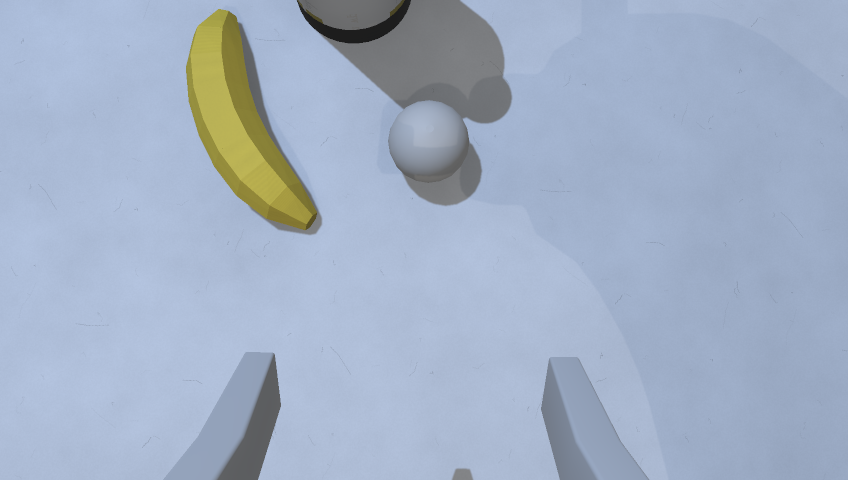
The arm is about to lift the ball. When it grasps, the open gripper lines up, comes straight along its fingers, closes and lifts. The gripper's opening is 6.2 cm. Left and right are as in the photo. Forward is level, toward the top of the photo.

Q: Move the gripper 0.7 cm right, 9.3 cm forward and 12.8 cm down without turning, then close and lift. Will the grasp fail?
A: Yes.
